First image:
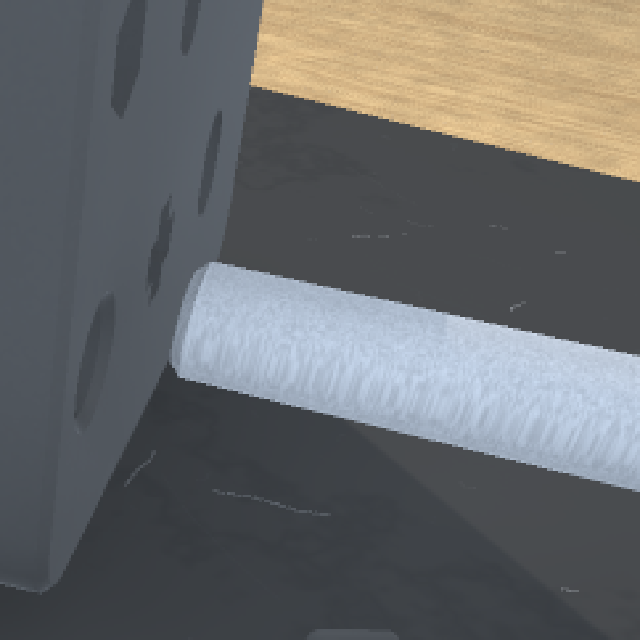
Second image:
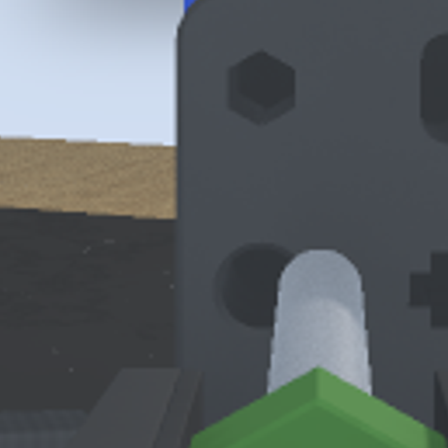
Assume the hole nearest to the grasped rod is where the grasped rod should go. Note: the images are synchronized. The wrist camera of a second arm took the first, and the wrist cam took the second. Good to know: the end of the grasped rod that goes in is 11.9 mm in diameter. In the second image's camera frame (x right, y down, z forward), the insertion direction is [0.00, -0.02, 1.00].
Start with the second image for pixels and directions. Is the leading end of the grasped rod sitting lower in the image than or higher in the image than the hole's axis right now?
Higher
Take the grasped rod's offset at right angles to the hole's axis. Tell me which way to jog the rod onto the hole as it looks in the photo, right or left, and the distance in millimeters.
Left, 8.9 millimeters
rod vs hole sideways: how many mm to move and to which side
8.9 mm, left
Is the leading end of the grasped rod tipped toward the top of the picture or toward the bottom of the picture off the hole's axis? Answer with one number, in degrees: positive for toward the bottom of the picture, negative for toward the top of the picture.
-4
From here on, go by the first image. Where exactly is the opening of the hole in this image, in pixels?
(95, 363)
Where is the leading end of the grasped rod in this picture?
(183, 317)
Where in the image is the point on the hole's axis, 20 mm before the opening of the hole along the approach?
(299, 401)
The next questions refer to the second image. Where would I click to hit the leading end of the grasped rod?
(320, 287)
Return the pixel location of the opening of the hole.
(261, 290)
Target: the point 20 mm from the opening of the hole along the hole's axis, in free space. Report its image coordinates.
(254, 326)
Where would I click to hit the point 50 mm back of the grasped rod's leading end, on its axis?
(319, 428)
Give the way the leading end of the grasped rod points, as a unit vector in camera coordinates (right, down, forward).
[0.00, -0.08, 1.00]
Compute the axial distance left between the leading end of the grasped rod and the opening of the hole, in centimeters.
0.67 cm
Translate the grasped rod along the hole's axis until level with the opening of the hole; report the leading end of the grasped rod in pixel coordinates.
(320, 276)
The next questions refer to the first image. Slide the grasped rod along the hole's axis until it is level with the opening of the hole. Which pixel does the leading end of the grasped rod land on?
(120, 306)
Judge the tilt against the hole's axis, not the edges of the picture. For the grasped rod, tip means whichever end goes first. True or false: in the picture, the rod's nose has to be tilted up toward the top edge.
False
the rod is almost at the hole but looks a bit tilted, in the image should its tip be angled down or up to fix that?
its tip should be angled down.
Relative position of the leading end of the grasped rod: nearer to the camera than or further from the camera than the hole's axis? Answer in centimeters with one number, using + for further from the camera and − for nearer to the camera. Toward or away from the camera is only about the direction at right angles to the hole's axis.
0.69
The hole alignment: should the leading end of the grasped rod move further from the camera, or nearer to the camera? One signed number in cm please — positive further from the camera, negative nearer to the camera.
-0.69
